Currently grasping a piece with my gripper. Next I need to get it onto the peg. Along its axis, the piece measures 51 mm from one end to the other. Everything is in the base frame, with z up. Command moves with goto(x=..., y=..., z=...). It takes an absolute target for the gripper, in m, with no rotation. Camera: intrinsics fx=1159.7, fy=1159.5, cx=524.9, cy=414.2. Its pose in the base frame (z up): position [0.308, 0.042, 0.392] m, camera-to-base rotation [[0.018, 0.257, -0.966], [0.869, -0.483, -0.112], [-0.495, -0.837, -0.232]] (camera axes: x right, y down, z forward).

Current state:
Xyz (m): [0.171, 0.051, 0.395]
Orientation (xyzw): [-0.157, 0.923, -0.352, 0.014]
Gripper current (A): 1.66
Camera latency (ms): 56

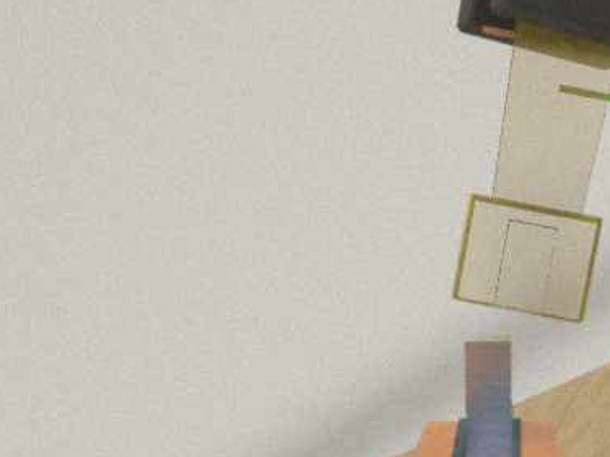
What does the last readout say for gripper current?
1.66 A
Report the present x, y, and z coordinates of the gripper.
[0.171, 0.051, 0.395]
